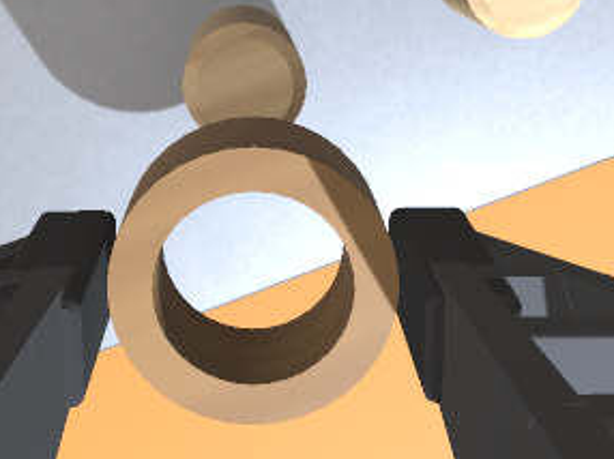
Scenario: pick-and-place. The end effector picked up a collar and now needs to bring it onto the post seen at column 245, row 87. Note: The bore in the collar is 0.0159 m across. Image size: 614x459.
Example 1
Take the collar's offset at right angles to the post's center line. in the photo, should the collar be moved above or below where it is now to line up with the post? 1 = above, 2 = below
1
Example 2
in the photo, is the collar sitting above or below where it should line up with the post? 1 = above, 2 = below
2
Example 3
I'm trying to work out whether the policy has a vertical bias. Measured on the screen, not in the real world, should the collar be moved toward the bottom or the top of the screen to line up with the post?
Top
